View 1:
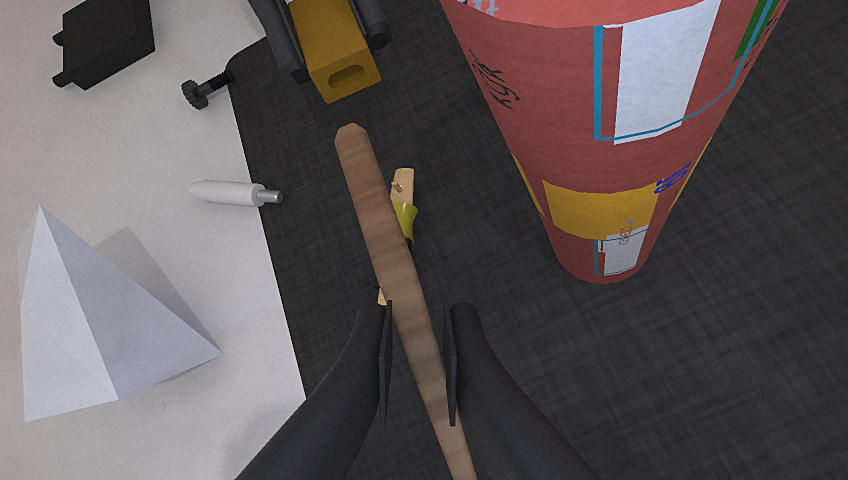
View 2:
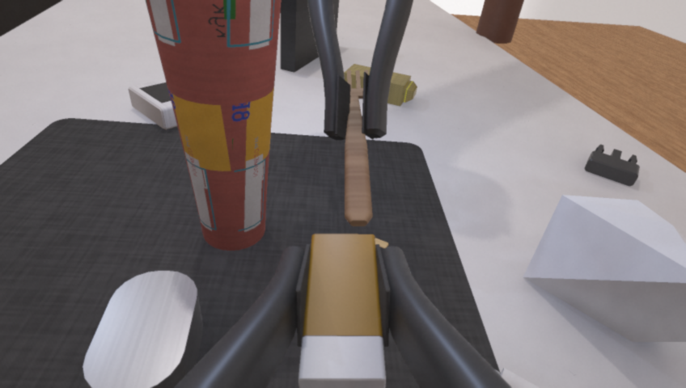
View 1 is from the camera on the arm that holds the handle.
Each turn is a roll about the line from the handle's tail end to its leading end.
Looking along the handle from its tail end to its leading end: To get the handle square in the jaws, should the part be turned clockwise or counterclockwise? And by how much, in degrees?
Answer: Clockwise, 13°
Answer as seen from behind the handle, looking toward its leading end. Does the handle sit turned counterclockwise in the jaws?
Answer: Yes
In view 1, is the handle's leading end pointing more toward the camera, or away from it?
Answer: Away
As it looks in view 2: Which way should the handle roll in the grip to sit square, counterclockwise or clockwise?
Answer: Counterclockwise
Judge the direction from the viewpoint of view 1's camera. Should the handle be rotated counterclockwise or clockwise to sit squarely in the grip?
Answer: Clockwise
